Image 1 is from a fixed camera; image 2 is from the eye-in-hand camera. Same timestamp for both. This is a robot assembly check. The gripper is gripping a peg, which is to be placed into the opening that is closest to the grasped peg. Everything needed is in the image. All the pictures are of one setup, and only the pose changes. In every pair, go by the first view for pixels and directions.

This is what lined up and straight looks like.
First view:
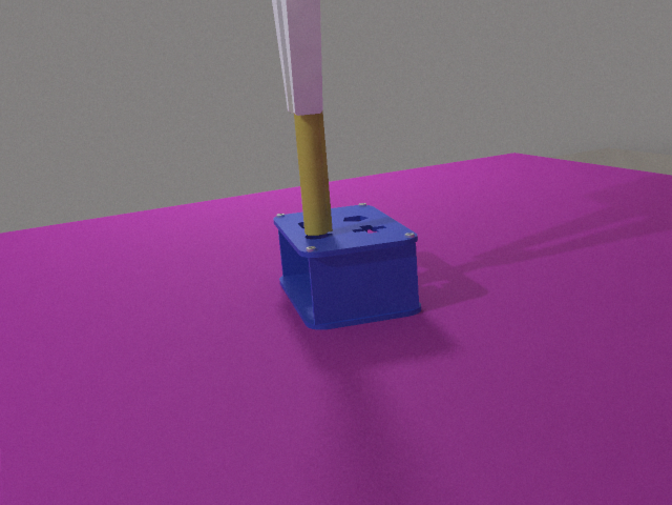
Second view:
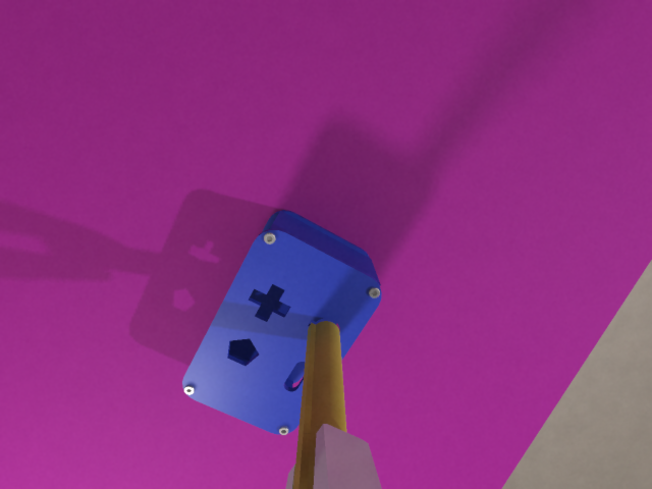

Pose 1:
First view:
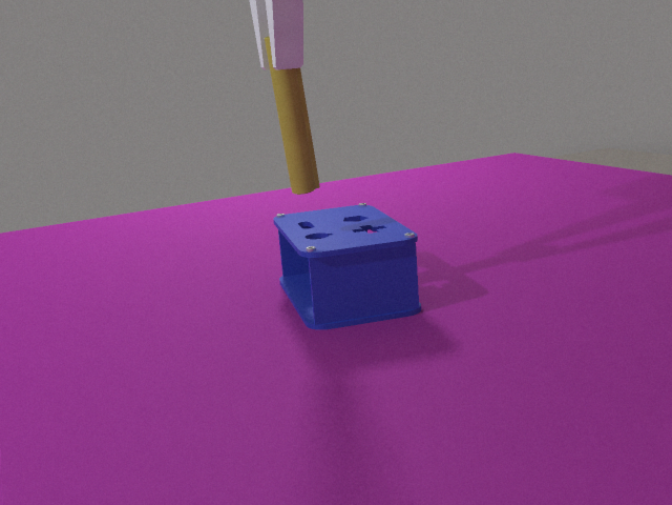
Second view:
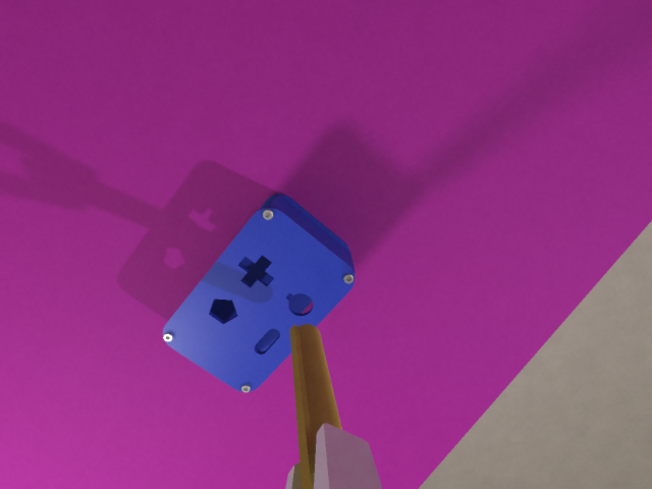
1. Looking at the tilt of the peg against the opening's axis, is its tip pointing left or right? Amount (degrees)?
Right, 4.4°

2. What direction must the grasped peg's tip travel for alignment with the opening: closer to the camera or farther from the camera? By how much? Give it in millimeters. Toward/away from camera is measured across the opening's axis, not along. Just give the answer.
Farther, 1.8 mm

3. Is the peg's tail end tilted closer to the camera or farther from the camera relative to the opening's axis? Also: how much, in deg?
Closer, 6.6°

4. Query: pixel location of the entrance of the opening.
(317, 236)

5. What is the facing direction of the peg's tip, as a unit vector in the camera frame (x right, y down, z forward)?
[0.15, 0.92, 0.37]

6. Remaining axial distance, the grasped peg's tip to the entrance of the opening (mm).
26.1 mm
